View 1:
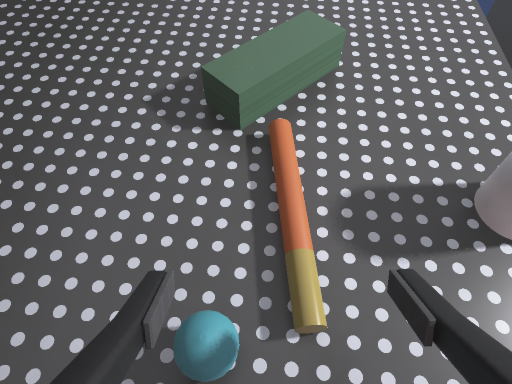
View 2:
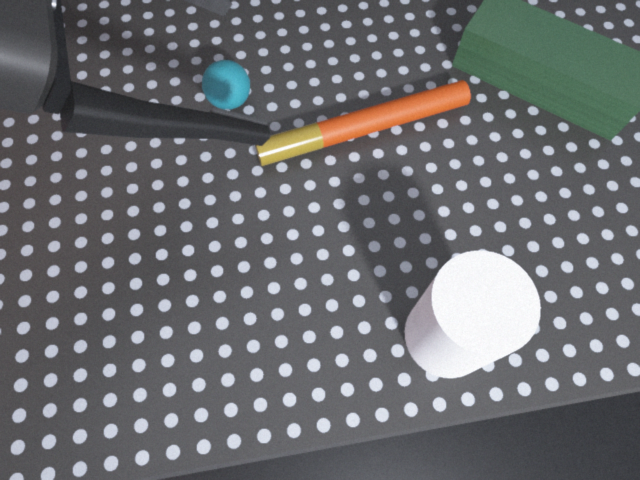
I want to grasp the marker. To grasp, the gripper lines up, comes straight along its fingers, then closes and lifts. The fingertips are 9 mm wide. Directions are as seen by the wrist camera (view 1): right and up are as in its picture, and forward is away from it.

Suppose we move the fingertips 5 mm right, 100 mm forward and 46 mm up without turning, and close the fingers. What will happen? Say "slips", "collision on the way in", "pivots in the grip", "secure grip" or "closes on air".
secure grip

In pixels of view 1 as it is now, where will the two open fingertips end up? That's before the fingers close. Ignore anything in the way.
(218, 171) and (338, 170)

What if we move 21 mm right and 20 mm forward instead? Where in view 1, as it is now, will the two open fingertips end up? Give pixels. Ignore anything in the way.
(235, 270) and (420, 268)

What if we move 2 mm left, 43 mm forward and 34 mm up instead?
(190, 188) and (350, 188)

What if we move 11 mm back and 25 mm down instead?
(166, 366) and (400, 364)

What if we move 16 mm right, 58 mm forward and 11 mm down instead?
(230, 275) and (377, 274)
